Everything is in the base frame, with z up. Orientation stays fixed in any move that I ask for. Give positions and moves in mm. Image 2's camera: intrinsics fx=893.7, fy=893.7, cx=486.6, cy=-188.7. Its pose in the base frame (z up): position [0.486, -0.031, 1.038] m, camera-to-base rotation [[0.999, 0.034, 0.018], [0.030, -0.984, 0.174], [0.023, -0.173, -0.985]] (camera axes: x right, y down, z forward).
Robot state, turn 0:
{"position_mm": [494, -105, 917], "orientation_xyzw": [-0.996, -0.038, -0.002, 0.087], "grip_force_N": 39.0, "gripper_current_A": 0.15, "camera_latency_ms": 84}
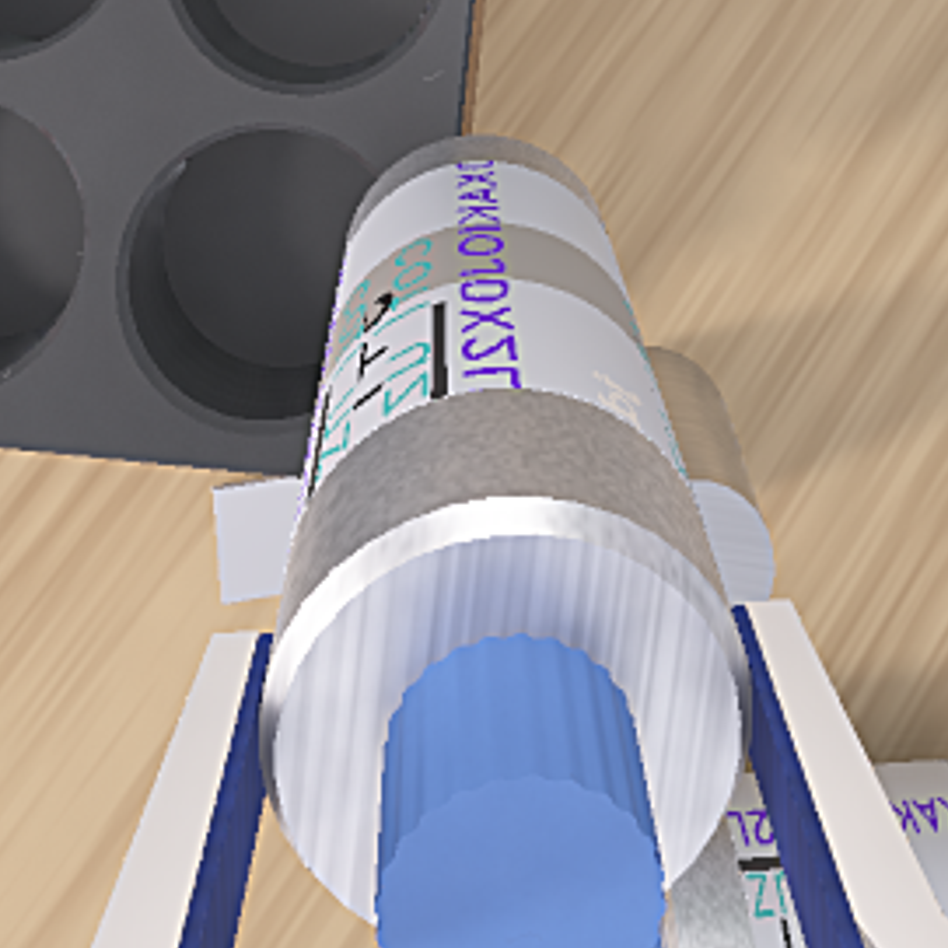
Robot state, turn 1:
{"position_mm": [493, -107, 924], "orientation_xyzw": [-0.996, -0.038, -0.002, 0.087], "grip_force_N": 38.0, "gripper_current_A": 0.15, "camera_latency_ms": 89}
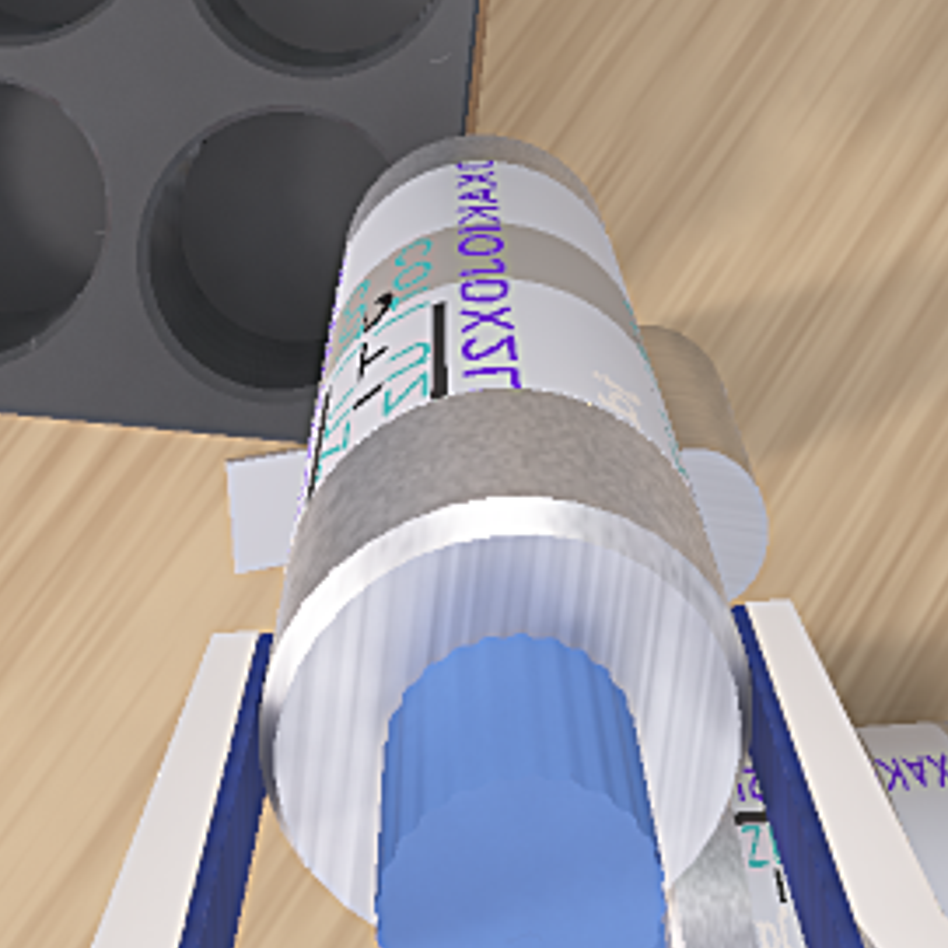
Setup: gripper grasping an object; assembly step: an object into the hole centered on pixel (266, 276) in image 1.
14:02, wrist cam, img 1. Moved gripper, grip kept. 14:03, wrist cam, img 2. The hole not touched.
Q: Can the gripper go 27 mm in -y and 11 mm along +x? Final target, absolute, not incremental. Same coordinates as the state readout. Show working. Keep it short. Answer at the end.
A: Now at [493, -107, 924]
Move by [11, -27, 0]
x: 493 + 11 = 504
y: -107 - 27 = -134
z: 924 + 0 = 924
=> [504, -134, 924]
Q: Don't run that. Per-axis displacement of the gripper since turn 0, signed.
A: [-1, -2, 7]
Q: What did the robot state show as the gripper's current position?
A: [493, -107, 924]
